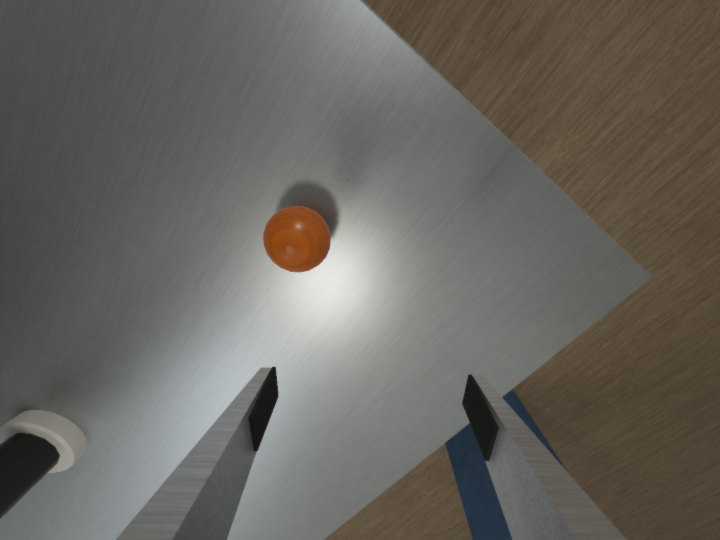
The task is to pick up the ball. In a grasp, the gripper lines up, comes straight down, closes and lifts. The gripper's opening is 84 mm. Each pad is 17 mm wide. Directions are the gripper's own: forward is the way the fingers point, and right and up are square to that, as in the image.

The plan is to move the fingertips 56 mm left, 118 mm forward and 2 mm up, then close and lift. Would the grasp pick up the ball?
No.
